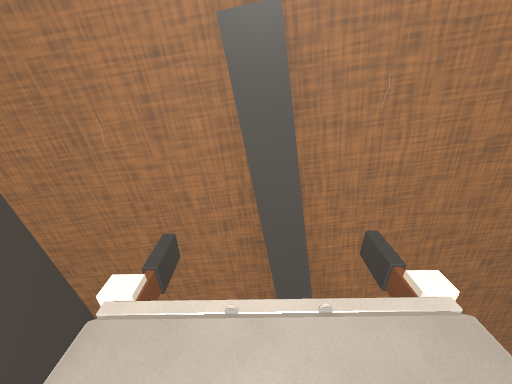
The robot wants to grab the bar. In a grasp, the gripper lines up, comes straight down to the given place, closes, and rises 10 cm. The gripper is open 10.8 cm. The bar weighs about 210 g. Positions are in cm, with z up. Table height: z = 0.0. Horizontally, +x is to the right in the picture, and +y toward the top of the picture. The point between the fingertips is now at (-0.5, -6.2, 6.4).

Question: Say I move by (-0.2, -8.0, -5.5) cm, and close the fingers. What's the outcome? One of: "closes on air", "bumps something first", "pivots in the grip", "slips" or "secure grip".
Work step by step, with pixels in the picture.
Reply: Open fingertips: (207, 272) and (316, 270)
Their height above the table: 1.0 cm
Way in: clear.
The fingers overlap it by 1.5 cm from their tips.
Width at the pads: 3.3 cm
Once gripped, the pads press on it head-on.
Weight: about 210 g
Center of mass: (281, 217), 6.5 cm horizontally from the middle of where it's gripped
The pads can hold that.
Answer: secure grip
